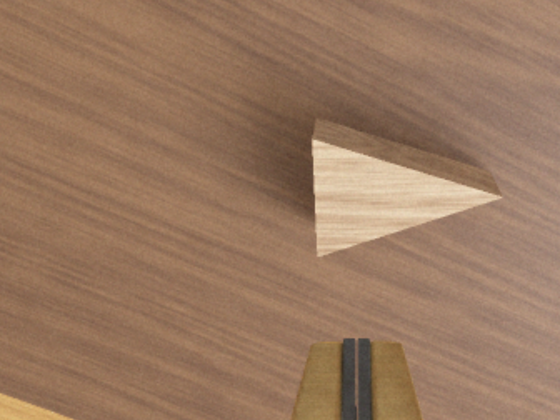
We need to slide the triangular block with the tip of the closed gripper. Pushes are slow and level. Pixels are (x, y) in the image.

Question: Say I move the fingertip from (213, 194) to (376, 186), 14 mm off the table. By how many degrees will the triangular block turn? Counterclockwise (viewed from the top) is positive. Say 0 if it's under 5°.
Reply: 0
